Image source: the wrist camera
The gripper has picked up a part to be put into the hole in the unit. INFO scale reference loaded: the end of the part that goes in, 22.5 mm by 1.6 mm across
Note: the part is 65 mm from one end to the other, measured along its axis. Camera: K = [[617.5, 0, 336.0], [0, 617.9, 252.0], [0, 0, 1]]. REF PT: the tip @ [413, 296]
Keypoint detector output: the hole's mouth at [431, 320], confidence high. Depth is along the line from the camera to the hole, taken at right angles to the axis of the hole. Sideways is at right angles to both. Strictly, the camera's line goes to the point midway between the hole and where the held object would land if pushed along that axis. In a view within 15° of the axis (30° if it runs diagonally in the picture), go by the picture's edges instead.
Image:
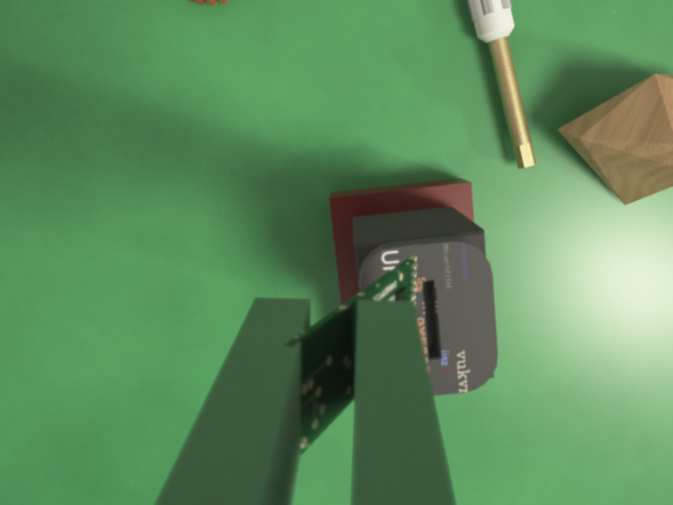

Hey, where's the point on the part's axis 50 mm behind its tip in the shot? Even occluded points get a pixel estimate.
[327, 371]
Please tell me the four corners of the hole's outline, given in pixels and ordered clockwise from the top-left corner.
[422, 282], [433, 280], [440, 357], [429, 358]
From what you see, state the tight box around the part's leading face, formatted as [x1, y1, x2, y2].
[409, 255, 417, 336]
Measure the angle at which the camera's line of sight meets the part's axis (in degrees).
27°
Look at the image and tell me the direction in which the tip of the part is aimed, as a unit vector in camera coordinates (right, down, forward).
[0.45, -0.24, 0.86]
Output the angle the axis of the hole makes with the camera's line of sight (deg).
19°
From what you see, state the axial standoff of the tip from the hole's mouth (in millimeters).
20 mm
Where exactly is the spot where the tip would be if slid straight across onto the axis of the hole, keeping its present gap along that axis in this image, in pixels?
[441, 342]
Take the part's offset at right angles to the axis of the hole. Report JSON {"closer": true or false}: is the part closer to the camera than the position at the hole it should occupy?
{"closer": true}
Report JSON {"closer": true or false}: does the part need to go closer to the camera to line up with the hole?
{"closer": false}
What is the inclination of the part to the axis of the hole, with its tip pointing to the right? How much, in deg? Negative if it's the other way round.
25
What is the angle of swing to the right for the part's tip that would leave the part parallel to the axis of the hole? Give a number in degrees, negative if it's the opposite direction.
-25
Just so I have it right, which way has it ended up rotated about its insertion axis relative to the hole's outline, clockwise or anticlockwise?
Clockwise
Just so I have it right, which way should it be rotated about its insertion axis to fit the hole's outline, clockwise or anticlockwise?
Anticlockwise
